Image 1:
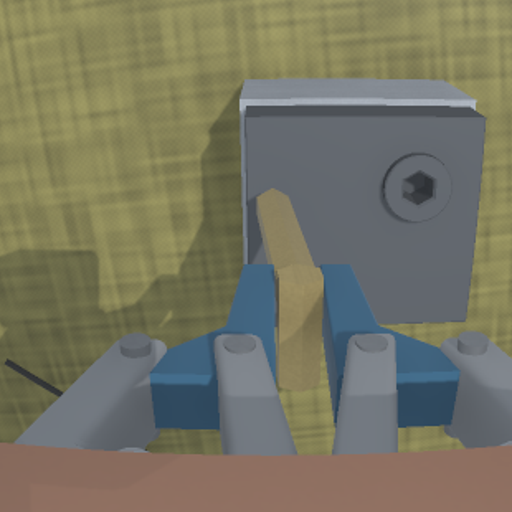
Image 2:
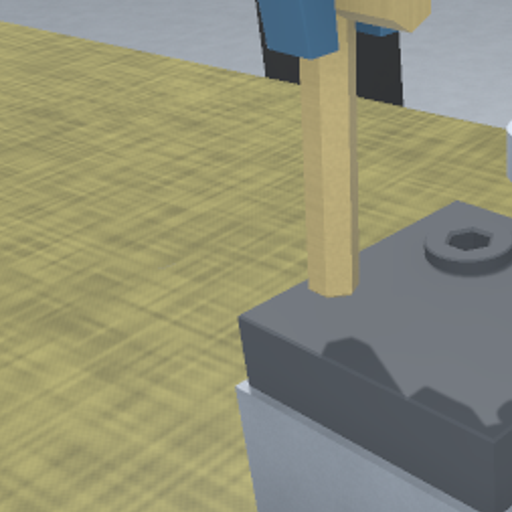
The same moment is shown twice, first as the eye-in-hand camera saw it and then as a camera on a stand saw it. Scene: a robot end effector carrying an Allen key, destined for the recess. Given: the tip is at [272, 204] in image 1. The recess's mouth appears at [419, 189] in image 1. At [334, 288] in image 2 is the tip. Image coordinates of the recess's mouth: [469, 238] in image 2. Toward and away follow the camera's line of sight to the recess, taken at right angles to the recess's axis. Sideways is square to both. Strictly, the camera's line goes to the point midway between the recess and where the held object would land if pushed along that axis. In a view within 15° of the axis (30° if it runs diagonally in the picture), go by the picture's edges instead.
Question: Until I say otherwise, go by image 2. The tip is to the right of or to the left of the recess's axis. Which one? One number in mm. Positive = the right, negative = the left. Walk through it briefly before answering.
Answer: Tip at [334, 288], recess at [469, 238]
Gap along the axis ≈ 6.5 mm
Pushed straight in, it lands at [337, 320]
Its miss has a component of 135.9 px to the left
Scale that way ≈ 5.23 px/mm
Offset = 135.9 / 5.23 = 26.0 mm
Answer: -26.0
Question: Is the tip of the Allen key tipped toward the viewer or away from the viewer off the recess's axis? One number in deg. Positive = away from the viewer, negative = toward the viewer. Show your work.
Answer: Tip at [334, 288]
30 mm back along its center line: [329, 120]
If it were straight, that would be at [316, 125]
The difference has a component of 4.5 px away from the viewer
At about 2.21 px/mm, that's 4.5 / 2.21 = 2.0 mm
Its rear end leans asin(2.0 / 30) = 4° that way, so its tip points toward the viewer
Answer: -4
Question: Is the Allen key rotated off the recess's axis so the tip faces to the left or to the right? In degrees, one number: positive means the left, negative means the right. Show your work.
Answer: Tip at [334, 288]
30 mm back along its center line: [329, 120]
If it were straight, that would be at [316, 125]
The difference has a component of 12.4 px to the right
At about 6.27 px/mm, that's 12.4 / 6.27 = 2.0 mm
Its rear end leans asin(2.0 / 30) = 4° that way, so its tip points to the left
Answer: 4
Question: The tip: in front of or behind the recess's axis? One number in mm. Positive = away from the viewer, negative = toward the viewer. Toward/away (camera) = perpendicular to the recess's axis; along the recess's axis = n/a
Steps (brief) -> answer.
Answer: Image 2: tip at [334, 288], recess at [469, 238]
Image 1: tip at [272, 204], recess at [419, 189]
Let g be the gap along the axis, d the offset away from image 2's camera, and s the offset to the right in image 2
s ≈ -26.0 mm
In image 2 it looks -8.1 mm out along the axis: 0.89 g + 0.45 d + 0.03 s = -8.1
In image 1 it looks -32.2 mm across the axis (right is positive): 0.99 d + 0.15 s = -32.2
Solving: g = 6.2 mm, d = -28.6 mm
Answer: -28.6
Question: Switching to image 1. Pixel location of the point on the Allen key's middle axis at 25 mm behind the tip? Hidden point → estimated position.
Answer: [283, 242]
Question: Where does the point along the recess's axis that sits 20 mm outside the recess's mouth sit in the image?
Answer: [436, 215]
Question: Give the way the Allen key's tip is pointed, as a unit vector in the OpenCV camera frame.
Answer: [-0.09, -0.34, 0.94]
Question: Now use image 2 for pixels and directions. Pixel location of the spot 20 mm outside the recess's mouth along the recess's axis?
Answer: [467, 146]
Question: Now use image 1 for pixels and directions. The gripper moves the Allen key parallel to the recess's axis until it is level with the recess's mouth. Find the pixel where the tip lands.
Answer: [272, 196]
